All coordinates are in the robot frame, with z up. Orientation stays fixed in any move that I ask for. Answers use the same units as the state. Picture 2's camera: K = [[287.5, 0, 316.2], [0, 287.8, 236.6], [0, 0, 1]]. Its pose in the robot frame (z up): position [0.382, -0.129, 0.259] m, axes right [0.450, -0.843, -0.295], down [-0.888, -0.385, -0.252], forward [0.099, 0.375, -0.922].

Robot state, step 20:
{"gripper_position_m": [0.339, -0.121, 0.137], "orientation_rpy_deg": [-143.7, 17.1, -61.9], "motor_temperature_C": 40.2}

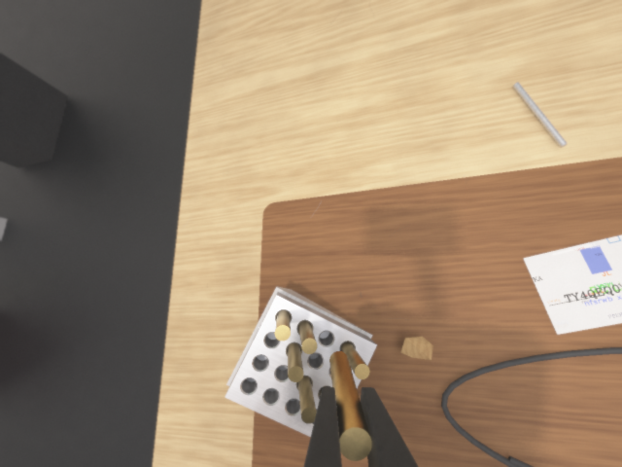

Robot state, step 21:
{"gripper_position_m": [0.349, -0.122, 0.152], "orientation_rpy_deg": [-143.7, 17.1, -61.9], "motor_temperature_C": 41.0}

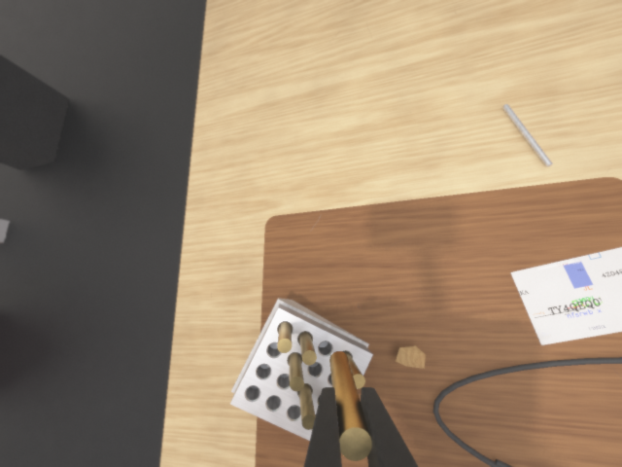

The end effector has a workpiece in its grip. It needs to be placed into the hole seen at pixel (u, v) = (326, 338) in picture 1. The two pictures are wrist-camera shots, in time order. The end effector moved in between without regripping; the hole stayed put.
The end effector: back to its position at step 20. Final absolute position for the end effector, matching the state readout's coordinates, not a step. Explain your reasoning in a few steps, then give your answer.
Now at [0.349, -0.122, 0.152]
Move by [-0.010, 0.001, -0.015]
x: 0.349 - 0.010 = 0.339
y: -0.122 + 0.001 = -0.121
z: 0.152 - 0.015 = 0.137
Answer: [0.339, -0.121, 0.137]
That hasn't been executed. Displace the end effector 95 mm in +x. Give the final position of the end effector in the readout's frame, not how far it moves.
[0.444, -0.122, 0.152]
